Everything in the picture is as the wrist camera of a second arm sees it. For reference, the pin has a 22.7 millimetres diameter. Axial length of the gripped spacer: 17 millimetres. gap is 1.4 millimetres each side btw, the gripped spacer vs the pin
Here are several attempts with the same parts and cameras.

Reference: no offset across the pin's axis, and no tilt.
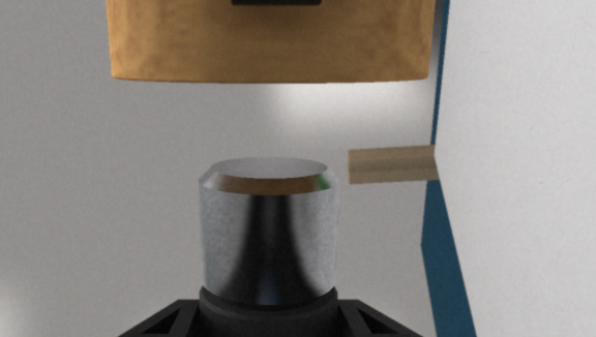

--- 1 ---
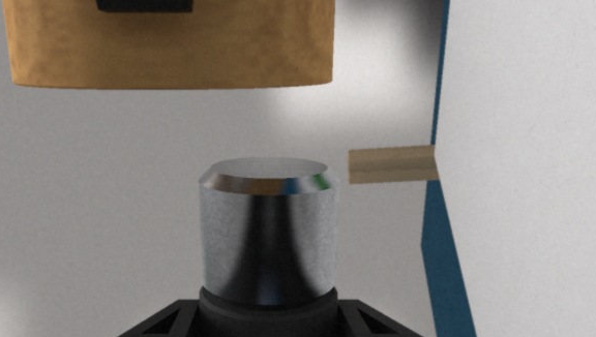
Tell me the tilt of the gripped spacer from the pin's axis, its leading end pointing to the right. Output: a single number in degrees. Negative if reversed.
0
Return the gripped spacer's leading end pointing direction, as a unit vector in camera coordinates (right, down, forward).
[0.00, 0.95, 0.32]
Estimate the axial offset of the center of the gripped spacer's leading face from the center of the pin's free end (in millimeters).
13.1

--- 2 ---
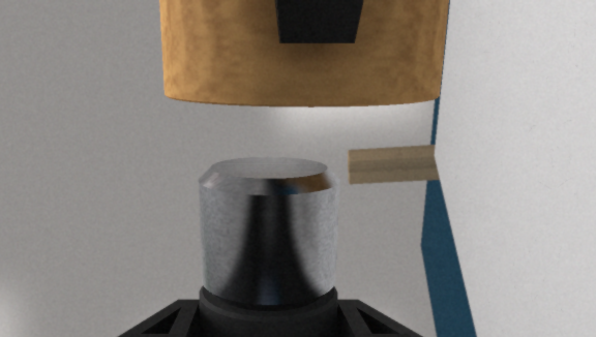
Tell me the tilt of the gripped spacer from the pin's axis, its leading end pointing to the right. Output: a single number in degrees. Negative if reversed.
0
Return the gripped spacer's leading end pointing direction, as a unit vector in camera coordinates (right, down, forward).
[0.00, 0.94, 0.33]
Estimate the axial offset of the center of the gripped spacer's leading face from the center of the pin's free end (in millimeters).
10.4

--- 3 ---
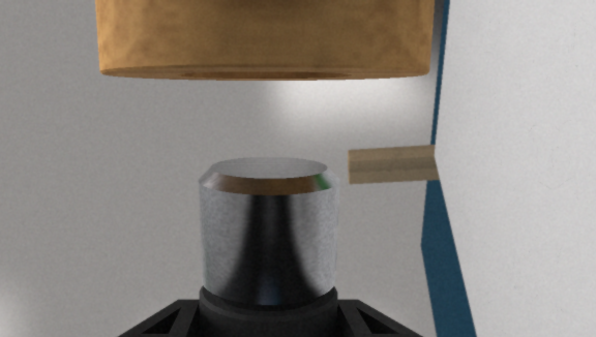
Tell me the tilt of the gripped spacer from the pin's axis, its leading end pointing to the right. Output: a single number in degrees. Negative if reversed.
0
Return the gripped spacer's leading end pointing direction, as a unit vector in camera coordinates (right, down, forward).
[0.00, 0.97, 0.25]
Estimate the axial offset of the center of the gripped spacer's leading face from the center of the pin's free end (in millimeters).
14.0
